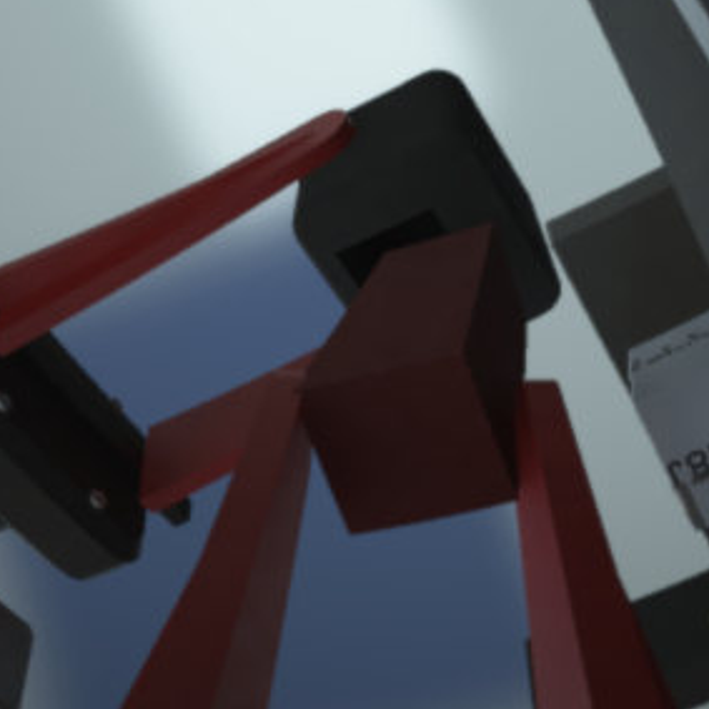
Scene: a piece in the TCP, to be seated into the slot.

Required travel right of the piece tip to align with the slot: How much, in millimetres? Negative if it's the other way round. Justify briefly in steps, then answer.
Leading end at (456, 288), slot at (409, 270)
Gap along the axis ≈ 13.6 mm
Pushed straight in, it lands at (450, 252)
Its miss has a component of 43.4 px right
Scale that way ≈ 4.94 px/mm
Offset = 43.4 / 4.94 = 8.8 mm
=> -8.8
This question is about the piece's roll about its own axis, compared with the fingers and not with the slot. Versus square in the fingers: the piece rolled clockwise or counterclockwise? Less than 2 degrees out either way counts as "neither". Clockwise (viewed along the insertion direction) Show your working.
Across its leading end, its midline runs from (402, 303) to (510, 272)
Square in the fingers, that would run from (399, 284) to (513, 290)
So it's rolled about 20° counterclockwise
=> Counterclockwise
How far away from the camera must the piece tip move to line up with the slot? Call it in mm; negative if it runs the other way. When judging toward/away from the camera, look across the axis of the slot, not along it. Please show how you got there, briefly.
Leading end at (456, 288), slot at (409, 270)
Gap along the axis ≈ 13.6 mm
Pushed straight in, it lands at (450, 252)
Its miss has a component of 13.6 px toward the camera
Scale that way ≈ 4.05 px/mm
Offset = 13.6 / 4.05 = 3.4 mm
=> 3.4
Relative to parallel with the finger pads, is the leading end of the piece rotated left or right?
Right
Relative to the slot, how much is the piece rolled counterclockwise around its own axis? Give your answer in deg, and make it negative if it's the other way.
-9
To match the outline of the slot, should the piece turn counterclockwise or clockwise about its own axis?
Counterclockwise
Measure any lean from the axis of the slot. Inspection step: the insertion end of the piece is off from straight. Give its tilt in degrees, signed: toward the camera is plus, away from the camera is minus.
-17°
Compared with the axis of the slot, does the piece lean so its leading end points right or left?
Right
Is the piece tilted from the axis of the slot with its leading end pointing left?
No
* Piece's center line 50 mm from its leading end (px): (424, 388)
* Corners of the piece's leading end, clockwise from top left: (385, 252), (493, 221), (527, 322), (420, 352)
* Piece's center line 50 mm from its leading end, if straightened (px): (485, 467)
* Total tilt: 19 degrees
